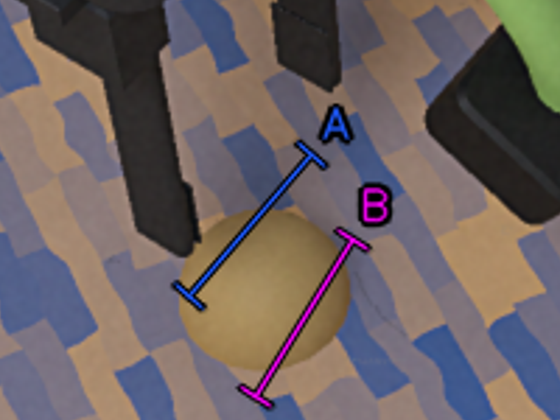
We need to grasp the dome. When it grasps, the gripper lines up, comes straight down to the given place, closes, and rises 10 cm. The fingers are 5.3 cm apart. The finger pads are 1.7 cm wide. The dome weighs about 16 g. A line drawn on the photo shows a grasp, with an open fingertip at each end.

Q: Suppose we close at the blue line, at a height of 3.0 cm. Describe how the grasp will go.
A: The fingers miss it, and close on air.
